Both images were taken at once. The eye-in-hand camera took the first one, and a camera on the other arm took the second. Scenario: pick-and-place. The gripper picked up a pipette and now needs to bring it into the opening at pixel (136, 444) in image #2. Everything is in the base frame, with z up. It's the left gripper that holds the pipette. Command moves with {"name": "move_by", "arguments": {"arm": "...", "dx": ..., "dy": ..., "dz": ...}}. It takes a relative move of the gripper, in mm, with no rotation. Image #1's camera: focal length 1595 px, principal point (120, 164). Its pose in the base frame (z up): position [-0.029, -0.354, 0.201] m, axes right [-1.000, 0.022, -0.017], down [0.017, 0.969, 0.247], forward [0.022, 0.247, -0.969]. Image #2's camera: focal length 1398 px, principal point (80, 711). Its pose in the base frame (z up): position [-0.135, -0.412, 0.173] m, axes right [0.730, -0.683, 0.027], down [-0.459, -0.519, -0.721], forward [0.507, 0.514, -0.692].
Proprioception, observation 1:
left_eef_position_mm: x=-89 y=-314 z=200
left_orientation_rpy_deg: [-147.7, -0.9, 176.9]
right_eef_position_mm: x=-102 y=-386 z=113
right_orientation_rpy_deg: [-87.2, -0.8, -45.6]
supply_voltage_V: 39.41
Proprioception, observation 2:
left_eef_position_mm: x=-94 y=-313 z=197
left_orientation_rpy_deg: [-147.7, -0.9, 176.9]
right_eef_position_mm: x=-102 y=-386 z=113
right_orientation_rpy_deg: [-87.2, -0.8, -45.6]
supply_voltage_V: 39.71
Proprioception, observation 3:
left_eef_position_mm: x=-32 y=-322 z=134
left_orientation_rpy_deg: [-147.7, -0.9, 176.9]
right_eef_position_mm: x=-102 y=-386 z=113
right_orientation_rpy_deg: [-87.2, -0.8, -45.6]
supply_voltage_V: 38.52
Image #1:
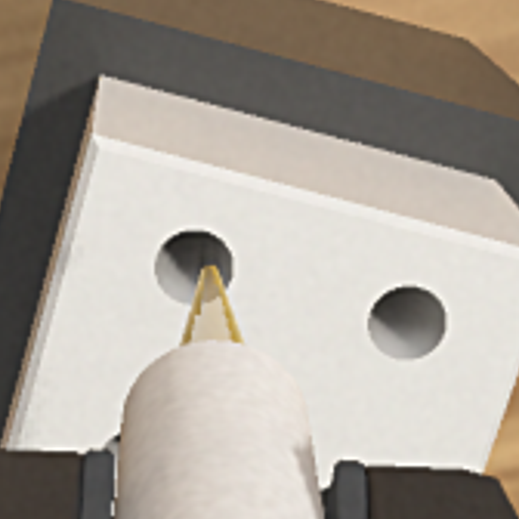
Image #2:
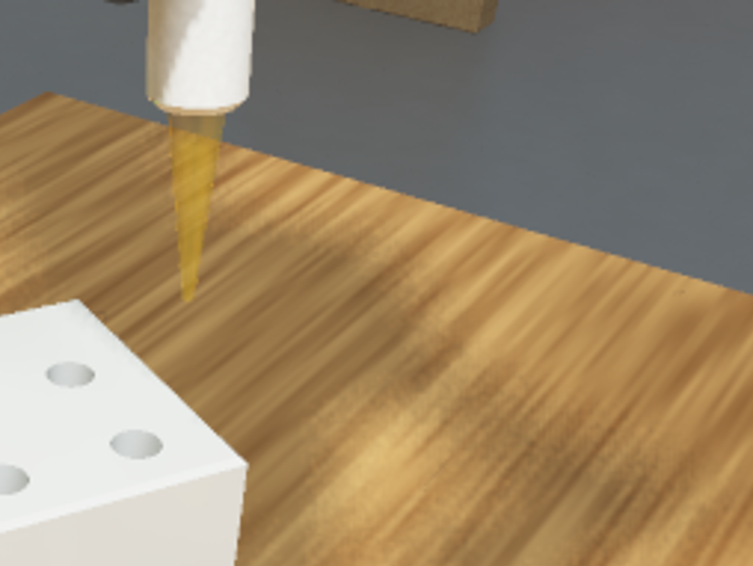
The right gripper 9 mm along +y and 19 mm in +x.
{"name": "move_by", "arguments": {"arm": "right", "dx": 19, "dy": 9, "dz": 0}}
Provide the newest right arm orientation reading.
[-87.2, -0.8, -45.6]
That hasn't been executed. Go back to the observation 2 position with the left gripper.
{"name": "move_by", "arguments": {"arm": "left", "dx": -62, "dy": 9, "dz": 63}}
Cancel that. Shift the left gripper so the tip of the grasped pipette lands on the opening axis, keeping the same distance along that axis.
{"name": "move_by", "arguments": {"arm": "left", "dx": 0, "dy": 7, "dz": 0}}
